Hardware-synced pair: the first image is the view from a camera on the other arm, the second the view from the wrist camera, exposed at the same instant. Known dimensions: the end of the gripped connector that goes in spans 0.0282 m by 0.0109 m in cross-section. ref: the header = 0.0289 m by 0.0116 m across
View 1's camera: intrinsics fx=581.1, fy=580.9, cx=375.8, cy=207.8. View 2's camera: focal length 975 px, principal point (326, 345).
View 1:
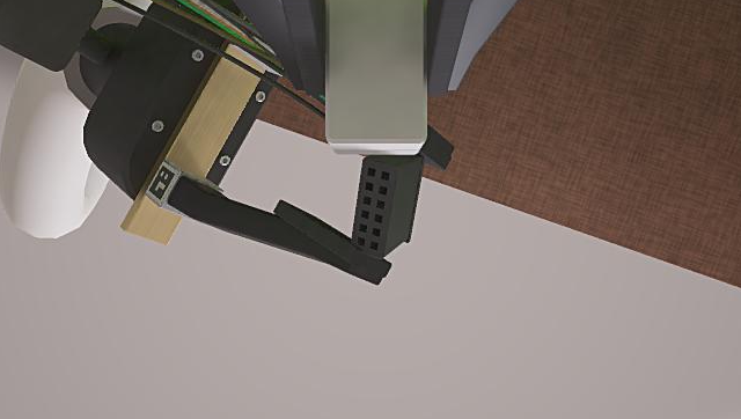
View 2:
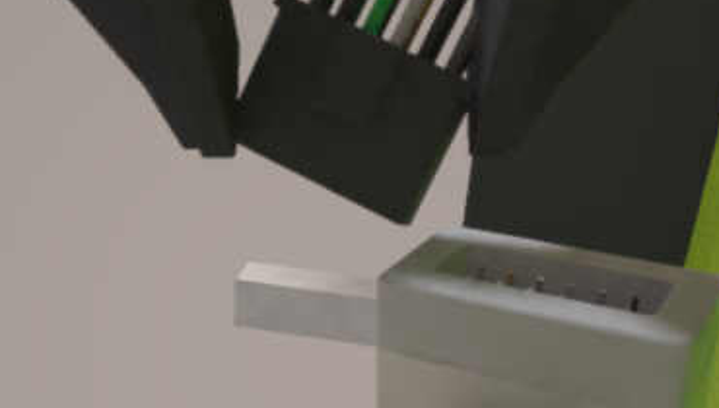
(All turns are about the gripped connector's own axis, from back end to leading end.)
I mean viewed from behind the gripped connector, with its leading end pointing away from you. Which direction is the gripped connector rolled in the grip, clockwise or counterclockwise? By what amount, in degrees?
12° clockwise

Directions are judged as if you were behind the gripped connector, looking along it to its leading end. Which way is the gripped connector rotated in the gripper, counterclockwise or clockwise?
clockwise

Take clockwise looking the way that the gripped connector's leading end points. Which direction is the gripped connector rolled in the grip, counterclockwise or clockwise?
clockwise
